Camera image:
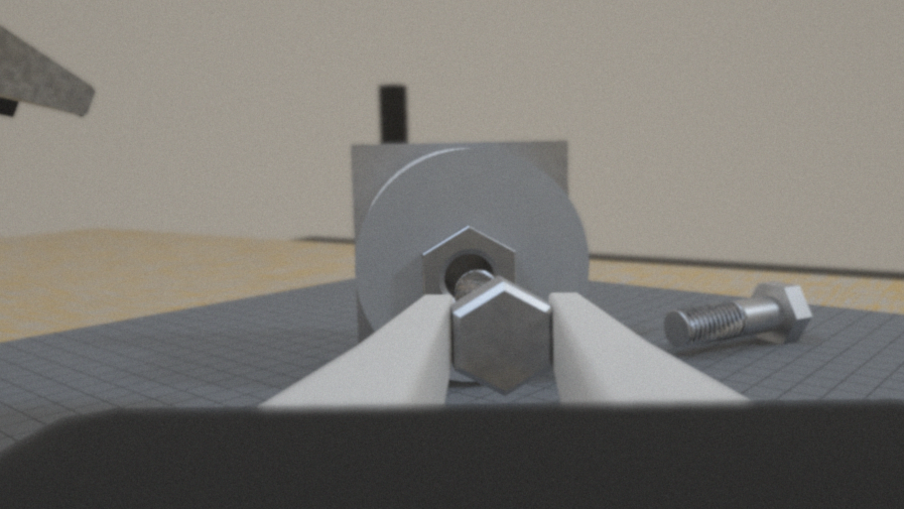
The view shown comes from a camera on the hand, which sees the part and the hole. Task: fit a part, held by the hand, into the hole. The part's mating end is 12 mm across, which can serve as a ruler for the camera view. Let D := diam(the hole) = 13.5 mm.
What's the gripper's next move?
It's lined up and straight, so guide it straight in.
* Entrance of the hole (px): (470, 279)
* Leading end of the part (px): (478, 293)
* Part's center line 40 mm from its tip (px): (498, 329)
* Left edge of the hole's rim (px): (444, 279)
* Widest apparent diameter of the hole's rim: 51 px
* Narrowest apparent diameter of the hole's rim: 49 px
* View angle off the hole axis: 11°
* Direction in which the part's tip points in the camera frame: [-0.10, -0.12, 0.99]
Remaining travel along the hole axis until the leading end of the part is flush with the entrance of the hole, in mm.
Can't tell exactly from nearly end-on: roughly 5 to 27 mm. A side view would settle it.
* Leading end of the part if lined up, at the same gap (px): (477, 292)
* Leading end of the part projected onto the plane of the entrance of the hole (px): (470, 280)
